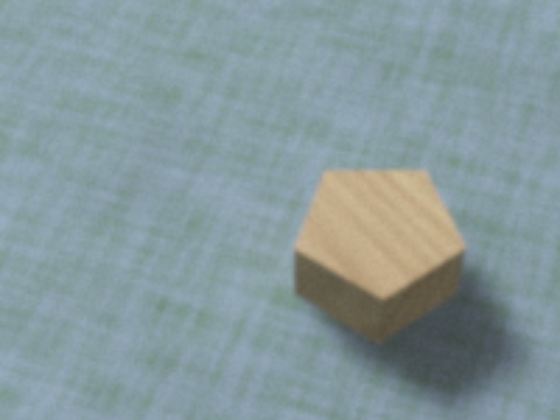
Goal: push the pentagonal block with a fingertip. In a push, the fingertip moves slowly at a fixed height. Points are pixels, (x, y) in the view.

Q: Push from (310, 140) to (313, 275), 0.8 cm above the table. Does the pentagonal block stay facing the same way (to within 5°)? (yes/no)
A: no
